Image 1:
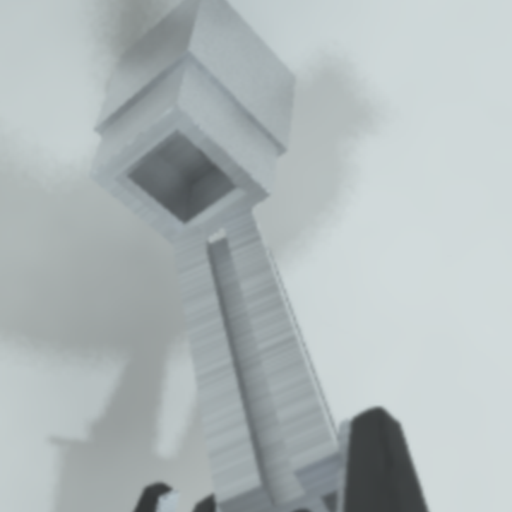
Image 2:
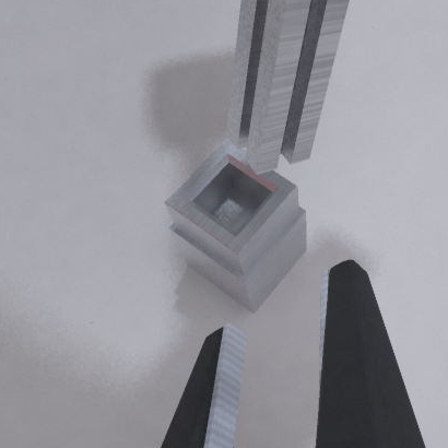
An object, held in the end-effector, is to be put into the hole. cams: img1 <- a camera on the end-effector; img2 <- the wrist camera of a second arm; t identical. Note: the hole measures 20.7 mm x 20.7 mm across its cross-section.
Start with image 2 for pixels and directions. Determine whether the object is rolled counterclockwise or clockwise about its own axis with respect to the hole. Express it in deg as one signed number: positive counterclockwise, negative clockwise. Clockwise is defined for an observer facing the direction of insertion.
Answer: -21

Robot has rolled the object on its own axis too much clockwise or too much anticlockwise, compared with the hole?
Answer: clockwise

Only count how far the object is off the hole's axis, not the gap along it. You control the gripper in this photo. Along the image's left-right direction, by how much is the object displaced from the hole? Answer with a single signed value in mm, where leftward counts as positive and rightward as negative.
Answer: -15.1 mm

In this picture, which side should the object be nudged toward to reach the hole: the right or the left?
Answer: It should be nudged toward the left.

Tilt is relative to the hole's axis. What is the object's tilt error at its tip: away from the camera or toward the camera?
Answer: The tip is off by 14° toward the camera.

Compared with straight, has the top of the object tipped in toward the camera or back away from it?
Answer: It has tipped 14 degrees back away from the camera.

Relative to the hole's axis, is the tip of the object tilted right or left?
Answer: Left

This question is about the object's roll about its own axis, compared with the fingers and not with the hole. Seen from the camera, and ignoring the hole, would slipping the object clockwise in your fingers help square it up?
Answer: No
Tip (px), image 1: [227, 253]
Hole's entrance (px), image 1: [180, 186]
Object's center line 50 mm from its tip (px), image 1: [259, 369]
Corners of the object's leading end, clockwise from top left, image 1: [171, 236], [248, 202], [279, 270], [207, 301]
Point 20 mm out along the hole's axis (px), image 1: [169, 235]
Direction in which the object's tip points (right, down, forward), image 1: [-0.25, -0.58, 0.77]
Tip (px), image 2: [267, 147]
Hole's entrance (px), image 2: [231, 193]
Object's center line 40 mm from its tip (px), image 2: [287, 38]
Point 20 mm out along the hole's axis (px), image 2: [224, 165]
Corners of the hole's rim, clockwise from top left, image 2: [228, 159], [271, 188], [235, 229], [191, 198]
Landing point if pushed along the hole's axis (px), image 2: [272, 185]
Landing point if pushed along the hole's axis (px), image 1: [238, 188]

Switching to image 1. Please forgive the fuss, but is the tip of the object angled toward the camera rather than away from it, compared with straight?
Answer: No

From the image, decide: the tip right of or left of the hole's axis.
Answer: Right

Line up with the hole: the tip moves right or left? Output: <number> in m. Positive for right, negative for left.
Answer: -0.0146
